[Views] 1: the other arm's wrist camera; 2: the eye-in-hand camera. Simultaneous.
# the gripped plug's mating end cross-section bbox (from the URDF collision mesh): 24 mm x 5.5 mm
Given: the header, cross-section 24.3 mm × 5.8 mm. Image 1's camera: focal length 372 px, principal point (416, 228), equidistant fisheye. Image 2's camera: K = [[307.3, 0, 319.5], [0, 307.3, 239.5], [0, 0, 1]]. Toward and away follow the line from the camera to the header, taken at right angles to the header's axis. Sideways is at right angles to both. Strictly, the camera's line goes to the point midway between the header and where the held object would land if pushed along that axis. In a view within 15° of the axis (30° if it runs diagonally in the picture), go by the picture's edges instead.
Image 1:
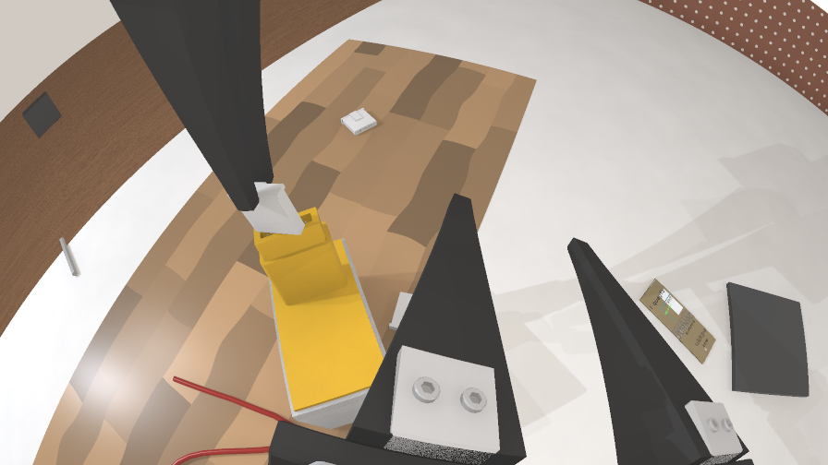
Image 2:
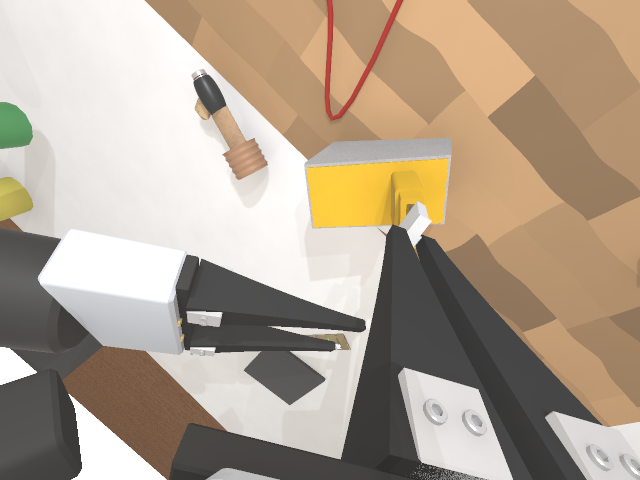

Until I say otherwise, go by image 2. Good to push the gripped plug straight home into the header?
No. Swing the gripped plug's back end 4 degrees right and 7 degrees to the far side, pivoting on its leading end. Twist it 33 degrees counterclockwise, as seen from its back end. Move the gripped plug 1.1 mm right and 2.8 mm to the far side. Then guide it straight in.
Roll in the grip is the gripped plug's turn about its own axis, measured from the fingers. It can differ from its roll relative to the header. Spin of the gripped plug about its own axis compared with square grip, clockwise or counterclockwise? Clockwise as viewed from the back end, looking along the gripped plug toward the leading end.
Clockwise
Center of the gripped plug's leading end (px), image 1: (280, 228)
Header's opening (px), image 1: (285, 225)
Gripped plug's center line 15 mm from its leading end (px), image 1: (264, 206)
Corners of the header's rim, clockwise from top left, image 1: (259, 230), (310, 212), (312, 220), (260, 238)
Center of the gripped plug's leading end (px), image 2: (408, 221)
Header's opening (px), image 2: (411, 224)
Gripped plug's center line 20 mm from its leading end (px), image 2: (409, 235)
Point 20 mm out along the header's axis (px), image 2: (416, 242)
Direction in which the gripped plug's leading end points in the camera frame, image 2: [0.23, -0.39, 0.89]
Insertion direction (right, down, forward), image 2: [0.13, -0.48, 0.86]
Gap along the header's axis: 0.9 mm
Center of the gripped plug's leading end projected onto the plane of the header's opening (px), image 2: (407, 220)
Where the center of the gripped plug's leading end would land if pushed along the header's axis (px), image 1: (280, 230)
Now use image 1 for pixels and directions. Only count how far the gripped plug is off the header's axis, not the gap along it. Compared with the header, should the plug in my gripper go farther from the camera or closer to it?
It should go farther from the camera.
